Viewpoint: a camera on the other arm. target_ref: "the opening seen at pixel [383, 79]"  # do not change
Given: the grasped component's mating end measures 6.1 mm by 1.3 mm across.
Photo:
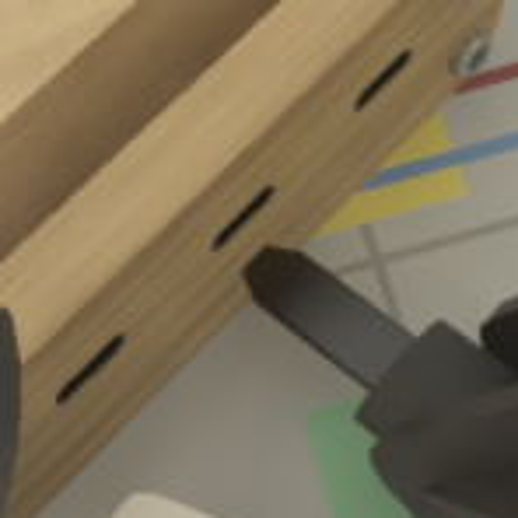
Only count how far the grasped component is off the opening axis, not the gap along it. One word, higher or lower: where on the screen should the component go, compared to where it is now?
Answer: higher
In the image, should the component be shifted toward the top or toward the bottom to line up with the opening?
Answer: Toward the top
